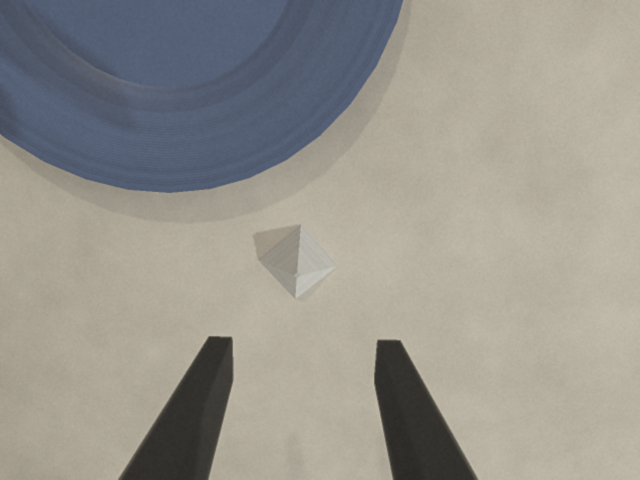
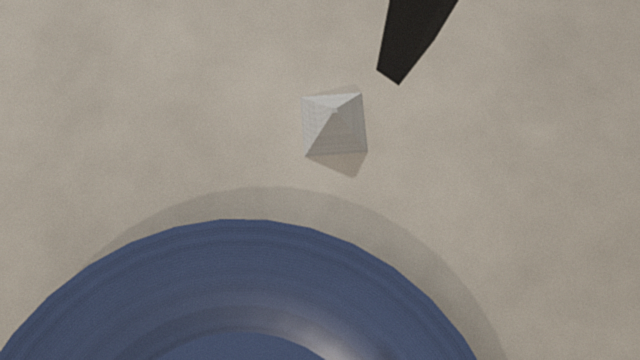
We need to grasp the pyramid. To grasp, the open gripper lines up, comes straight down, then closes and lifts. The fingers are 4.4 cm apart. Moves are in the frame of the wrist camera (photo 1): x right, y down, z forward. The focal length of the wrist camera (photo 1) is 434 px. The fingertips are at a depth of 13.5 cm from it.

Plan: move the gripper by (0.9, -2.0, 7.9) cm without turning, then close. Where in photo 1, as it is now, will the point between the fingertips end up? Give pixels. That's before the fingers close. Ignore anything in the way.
(329, 275)

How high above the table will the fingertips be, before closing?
1.1 cm

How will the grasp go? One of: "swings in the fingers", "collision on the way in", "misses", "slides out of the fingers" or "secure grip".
collision on the way in

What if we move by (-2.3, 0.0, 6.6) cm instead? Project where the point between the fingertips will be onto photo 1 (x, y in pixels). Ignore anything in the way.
(260, 319)

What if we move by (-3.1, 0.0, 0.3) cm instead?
(207, 356)

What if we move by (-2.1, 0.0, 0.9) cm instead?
(242, 351)

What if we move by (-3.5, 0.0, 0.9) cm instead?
(199, 352)
